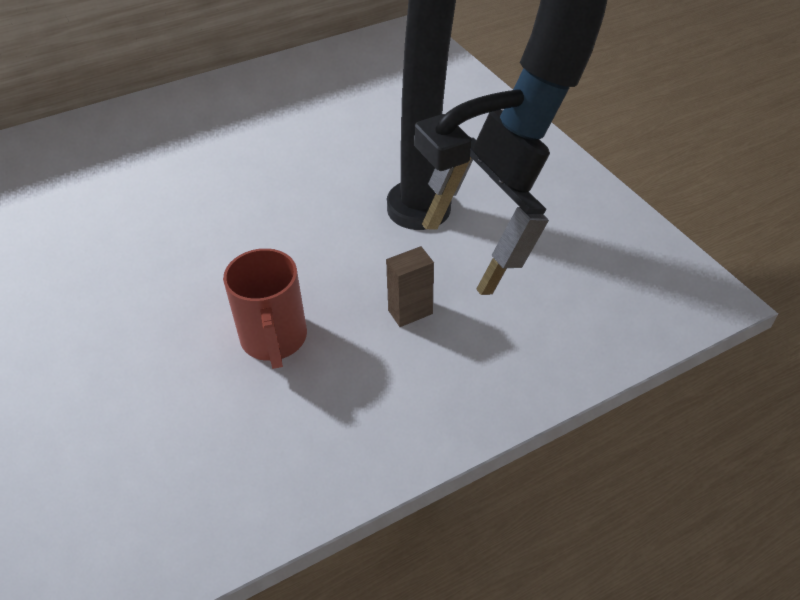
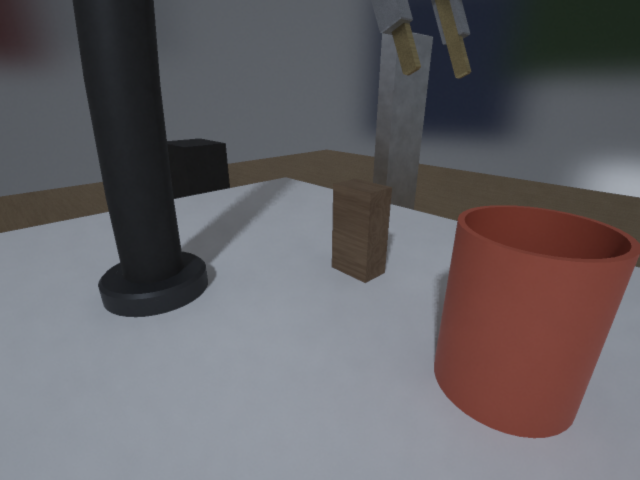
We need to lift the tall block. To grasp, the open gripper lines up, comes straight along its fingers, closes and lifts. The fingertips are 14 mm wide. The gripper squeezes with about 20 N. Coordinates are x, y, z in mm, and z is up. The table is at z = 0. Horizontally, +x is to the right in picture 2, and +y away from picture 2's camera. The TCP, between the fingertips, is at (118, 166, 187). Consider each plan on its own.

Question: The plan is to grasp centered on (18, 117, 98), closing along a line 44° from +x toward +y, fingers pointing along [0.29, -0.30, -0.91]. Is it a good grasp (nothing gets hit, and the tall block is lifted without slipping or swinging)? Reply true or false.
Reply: false

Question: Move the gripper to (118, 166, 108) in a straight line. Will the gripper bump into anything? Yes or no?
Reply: No

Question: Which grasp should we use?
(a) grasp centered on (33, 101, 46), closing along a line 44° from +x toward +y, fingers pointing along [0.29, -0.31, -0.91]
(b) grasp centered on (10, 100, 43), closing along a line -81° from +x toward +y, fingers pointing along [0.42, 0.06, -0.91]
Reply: (a)

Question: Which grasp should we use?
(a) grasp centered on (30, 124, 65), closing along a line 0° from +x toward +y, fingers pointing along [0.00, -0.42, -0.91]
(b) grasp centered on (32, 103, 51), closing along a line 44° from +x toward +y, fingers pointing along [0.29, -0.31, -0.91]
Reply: (b)

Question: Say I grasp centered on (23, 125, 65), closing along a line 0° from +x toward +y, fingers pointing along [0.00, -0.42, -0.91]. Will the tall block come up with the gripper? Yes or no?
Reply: No

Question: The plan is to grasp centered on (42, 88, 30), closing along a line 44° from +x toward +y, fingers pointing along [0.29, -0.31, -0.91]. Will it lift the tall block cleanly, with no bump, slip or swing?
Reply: Yes

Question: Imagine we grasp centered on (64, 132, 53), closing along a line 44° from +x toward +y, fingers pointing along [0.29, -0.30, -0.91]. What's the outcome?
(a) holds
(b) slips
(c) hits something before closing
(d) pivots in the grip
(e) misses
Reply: c

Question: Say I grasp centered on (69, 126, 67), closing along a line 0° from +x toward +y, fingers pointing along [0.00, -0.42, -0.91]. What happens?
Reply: A finger catches its edge, and pushes it aside.

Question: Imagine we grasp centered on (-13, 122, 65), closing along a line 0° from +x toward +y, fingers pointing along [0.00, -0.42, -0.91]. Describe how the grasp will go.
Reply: A finger hits the tall block on the way in.

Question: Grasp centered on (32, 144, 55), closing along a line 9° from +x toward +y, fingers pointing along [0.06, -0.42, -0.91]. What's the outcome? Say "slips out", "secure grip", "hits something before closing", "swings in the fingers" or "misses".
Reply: misses

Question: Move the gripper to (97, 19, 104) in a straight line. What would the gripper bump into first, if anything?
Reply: Nothing

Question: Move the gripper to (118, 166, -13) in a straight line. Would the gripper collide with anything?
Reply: Yes
